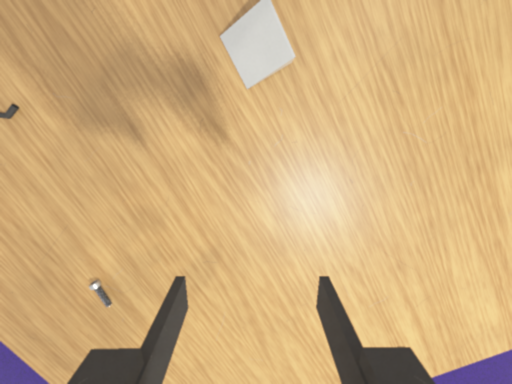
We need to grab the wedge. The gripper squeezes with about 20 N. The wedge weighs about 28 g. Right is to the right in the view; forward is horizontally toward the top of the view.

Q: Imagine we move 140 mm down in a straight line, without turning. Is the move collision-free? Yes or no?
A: Yes
